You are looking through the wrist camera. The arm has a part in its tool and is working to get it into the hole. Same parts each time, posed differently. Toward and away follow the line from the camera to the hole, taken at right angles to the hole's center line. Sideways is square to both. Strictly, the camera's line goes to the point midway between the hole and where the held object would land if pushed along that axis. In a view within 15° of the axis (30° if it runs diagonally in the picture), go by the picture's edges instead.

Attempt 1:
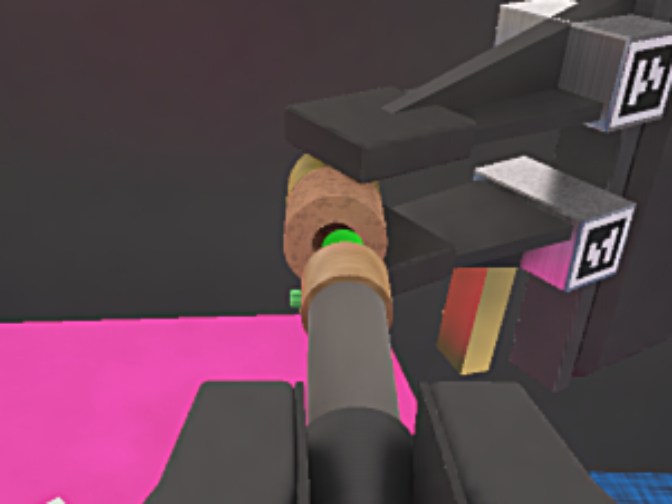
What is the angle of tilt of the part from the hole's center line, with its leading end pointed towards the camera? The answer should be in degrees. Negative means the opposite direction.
0

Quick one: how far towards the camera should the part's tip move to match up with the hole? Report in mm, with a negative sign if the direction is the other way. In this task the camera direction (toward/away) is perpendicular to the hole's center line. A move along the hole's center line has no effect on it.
-1

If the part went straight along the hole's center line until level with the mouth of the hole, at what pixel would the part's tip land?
(342, 240)

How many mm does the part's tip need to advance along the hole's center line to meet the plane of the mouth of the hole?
2 mm

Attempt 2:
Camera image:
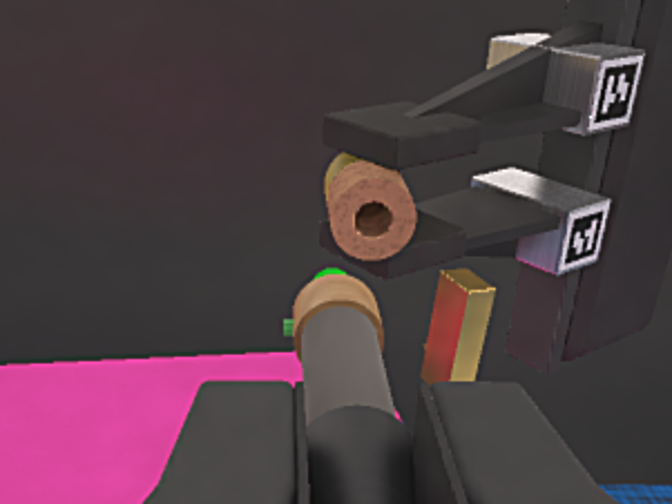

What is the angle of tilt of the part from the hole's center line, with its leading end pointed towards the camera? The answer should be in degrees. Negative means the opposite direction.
-3

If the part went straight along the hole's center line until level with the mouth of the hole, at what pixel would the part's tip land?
(322, 222)

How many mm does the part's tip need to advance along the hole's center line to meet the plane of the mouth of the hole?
29 mm

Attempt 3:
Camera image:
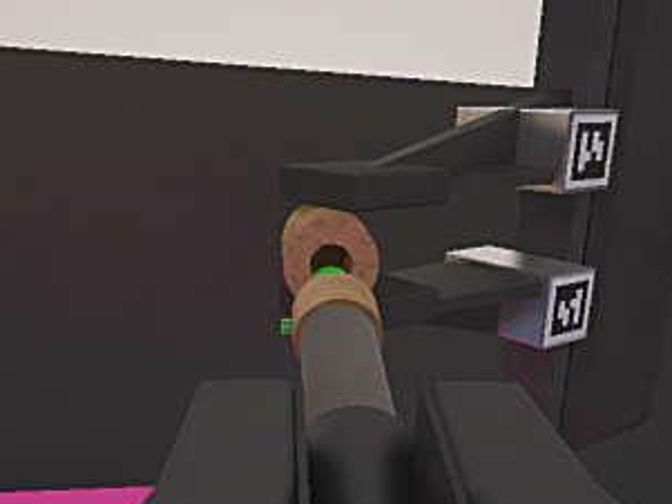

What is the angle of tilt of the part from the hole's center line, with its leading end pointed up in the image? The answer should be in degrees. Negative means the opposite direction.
9

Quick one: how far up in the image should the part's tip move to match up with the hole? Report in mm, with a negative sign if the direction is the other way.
1

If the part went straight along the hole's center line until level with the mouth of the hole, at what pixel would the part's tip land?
(326, 270)

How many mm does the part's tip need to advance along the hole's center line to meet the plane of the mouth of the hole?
Hard to tell when looking along the axis: about 0 to 12 mm. A side view would help.

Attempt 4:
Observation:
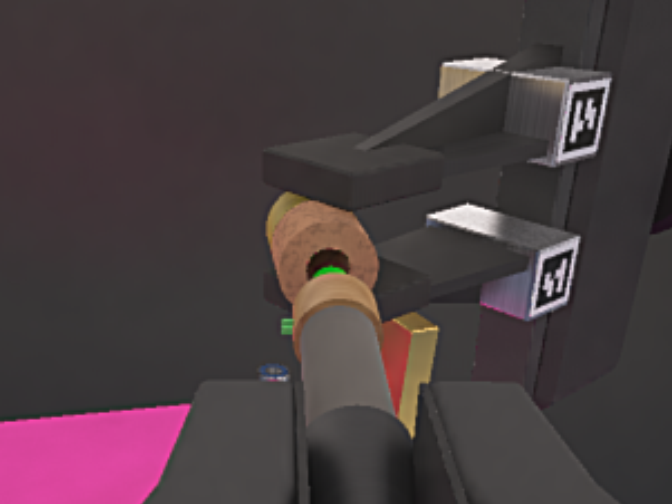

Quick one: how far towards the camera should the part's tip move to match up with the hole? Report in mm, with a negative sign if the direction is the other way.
1

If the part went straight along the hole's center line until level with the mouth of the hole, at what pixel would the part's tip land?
(327, 277)

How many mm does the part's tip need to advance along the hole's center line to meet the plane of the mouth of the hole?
3 mm

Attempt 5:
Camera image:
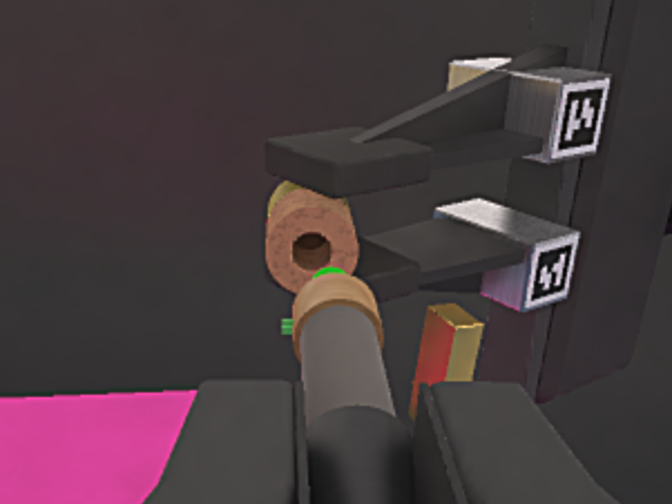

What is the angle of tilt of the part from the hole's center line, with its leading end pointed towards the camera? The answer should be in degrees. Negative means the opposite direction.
0

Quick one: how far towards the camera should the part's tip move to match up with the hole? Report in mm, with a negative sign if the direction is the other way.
0

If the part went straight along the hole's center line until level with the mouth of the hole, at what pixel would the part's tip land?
(326, 252)

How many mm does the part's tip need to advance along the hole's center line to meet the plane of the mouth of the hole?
15 mm

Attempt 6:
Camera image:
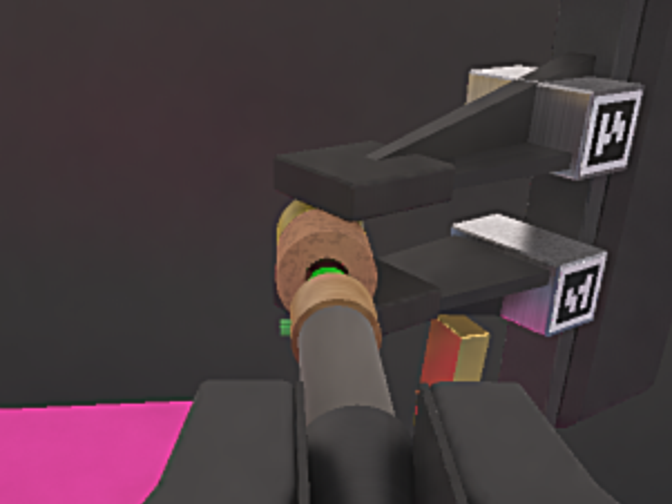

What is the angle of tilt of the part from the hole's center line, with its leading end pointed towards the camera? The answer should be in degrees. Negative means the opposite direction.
0

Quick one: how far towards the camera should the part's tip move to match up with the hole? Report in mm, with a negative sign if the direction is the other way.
0

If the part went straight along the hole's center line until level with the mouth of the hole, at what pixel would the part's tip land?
(326, 279)

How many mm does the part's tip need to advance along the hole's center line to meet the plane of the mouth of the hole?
2 mm

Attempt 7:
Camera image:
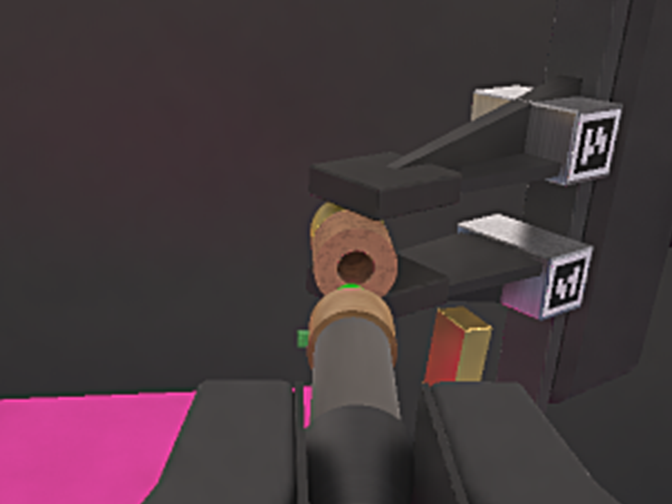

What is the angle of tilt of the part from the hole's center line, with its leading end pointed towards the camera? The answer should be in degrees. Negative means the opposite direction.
-4

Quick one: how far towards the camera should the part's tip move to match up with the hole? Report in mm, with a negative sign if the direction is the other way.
-6

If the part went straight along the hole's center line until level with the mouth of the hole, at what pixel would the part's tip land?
(339, 243)

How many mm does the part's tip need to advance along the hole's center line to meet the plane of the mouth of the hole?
29 mm

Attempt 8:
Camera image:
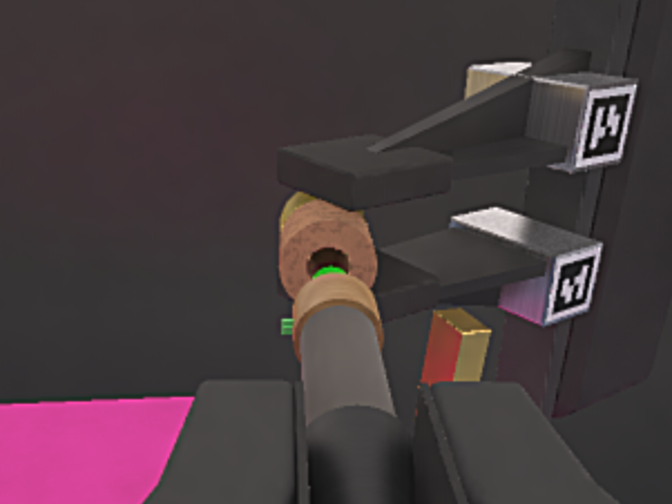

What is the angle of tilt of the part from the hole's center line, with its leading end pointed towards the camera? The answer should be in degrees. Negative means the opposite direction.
0

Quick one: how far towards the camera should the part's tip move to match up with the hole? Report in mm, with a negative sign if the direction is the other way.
0

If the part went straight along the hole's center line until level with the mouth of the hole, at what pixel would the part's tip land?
(328, 267)

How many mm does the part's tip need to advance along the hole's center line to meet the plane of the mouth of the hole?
7 mm
